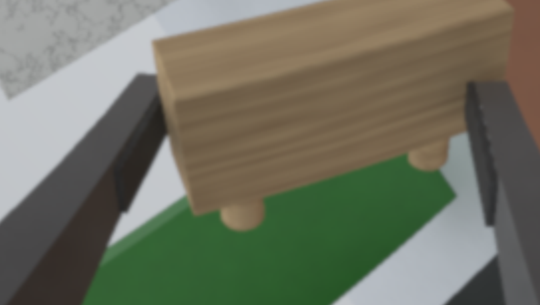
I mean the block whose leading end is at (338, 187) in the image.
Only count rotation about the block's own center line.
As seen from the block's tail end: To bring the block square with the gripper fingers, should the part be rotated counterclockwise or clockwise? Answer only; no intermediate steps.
clockwise
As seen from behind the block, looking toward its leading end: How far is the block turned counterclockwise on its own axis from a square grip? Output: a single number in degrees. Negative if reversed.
26
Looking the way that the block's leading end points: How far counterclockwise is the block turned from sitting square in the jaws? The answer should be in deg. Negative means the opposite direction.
26
